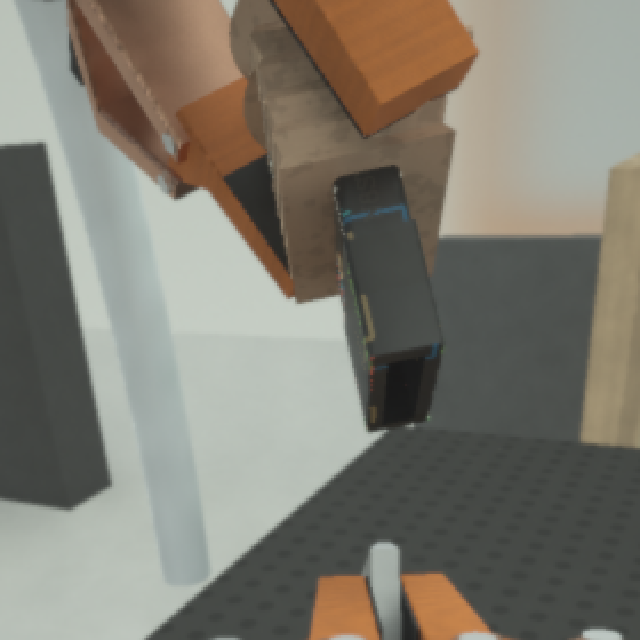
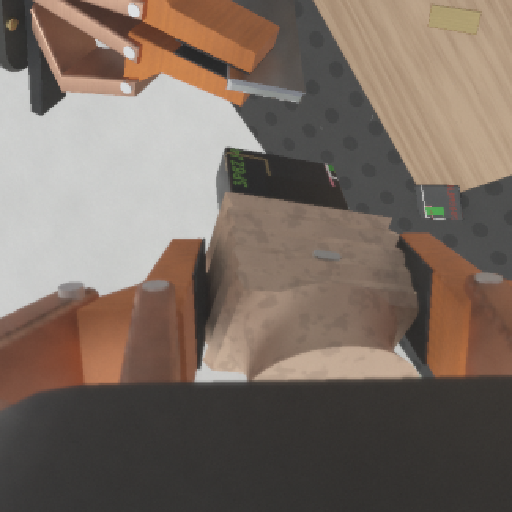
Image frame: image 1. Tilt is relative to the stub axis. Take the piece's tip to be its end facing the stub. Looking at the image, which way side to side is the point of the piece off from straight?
Right
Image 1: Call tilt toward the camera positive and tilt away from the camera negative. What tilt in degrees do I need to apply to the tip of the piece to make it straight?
-2°
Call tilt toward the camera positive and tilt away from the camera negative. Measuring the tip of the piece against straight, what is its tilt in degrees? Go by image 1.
+2°
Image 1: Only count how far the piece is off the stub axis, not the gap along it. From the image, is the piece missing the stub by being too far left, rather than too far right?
No
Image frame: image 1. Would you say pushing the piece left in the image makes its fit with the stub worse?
No
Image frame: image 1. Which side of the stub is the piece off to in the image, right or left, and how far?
Right, 5.3 mm
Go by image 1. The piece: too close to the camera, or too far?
Too far
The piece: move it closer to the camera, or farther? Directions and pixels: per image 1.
Closer
